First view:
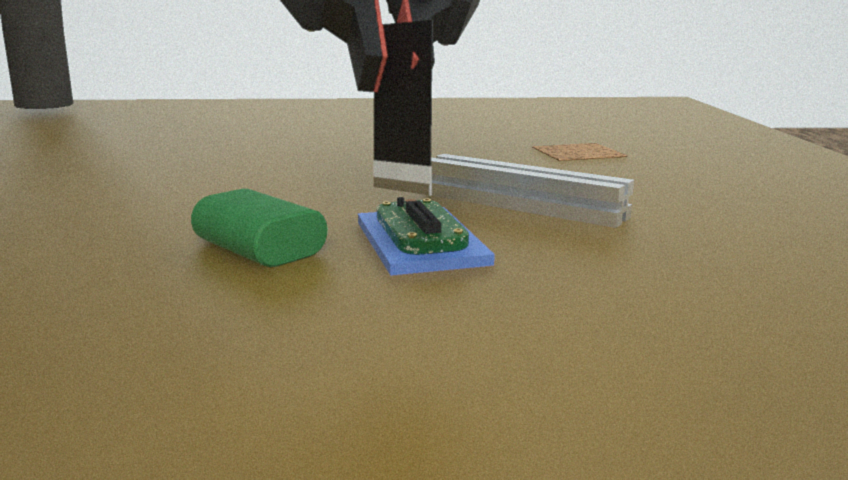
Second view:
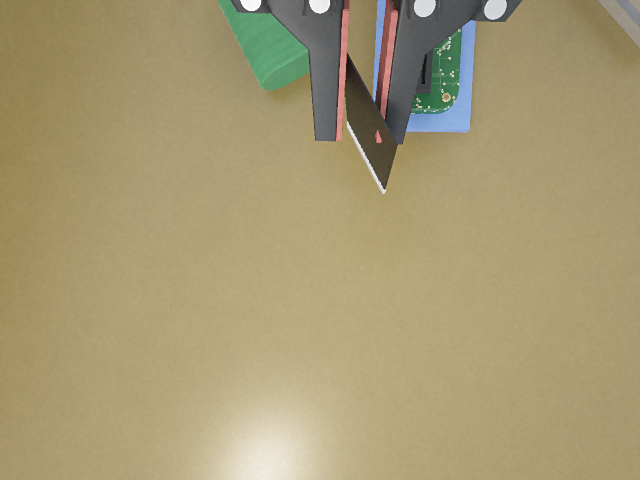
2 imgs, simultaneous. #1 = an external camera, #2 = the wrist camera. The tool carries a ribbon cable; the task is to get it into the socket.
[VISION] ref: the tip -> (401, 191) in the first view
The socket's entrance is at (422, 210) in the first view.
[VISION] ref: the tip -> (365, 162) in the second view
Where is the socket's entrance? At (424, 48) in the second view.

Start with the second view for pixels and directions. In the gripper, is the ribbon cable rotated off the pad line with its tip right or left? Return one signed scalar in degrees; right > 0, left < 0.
+4
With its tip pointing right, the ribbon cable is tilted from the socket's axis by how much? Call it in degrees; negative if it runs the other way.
-2
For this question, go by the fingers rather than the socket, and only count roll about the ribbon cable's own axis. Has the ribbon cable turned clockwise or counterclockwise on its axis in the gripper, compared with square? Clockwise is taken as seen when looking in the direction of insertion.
Counterclockwise
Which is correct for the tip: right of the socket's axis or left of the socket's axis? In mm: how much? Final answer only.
Left, 18.1 mm
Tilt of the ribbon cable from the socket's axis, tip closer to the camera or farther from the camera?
Closer
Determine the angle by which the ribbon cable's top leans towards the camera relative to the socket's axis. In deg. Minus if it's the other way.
-7
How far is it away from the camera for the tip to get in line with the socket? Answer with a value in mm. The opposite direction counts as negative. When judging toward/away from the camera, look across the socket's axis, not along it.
+55.5
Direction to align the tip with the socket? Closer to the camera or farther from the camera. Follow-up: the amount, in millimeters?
Farther, 55.5 mm
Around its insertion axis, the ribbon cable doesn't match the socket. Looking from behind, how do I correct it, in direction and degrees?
Clockwise by 30°
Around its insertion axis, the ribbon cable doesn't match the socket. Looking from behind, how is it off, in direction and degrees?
Counter-clockwise by 30°
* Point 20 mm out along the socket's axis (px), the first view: (422, 166)
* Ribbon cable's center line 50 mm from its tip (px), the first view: (401, 48)
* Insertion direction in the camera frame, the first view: [0.00, 0.95, 0.31]
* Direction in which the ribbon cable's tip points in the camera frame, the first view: [-0.01, 0.98, 0.20]
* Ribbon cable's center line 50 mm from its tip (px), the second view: (368, 108)
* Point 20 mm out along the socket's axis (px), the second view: (430, 25)
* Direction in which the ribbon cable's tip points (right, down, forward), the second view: [0.09, 0.10, 0.99]
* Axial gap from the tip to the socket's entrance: 24.1 mm
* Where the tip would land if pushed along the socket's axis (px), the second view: (367, 172)
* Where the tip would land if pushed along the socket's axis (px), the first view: (402, 254)
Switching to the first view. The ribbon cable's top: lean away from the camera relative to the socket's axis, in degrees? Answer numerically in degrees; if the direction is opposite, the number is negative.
+7
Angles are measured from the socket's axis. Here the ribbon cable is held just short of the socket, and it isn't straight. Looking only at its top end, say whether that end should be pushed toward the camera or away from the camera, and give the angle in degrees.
Toward the camera, 7°
